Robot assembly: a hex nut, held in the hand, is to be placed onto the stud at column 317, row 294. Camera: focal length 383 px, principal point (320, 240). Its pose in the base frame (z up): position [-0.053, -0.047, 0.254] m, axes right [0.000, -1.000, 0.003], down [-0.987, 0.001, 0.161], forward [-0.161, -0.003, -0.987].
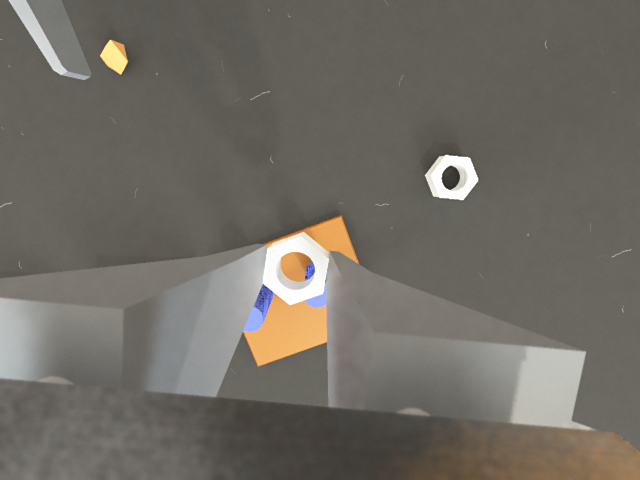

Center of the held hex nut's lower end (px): (298, 264)
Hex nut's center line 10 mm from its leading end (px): (296, 269)
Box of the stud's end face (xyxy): [303, 281, 331, 307]
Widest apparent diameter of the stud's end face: 27 px
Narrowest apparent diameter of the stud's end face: 26 px
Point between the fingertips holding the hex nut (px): (296, 264)
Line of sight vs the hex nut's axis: 14 deg
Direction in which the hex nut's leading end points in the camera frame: [0.04, -0.15, 0.99]
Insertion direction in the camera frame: [0.00, -0.16, 0.99]
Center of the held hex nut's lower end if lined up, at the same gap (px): (317, 312)
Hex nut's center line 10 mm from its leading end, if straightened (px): (297, 269)
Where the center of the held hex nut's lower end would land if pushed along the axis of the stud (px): (301, 252)

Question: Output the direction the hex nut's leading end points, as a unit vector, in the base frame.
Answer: [-0.01, -0.04, -1.00]

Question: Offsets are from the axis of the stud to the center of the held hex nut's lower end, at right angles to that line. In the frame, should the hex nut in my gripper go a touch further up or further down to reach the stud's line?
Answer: down

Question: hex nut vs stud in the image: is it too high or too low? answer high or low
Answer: high

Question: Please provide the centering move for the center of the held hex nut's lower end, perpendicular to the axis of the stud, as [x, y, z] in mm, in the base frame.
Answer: [-22.8, -8.4, 0.0]

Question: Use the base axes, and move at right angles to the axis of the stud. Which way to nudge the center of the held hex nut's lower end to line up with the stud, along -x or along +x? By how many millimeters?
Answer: 23 mm -x
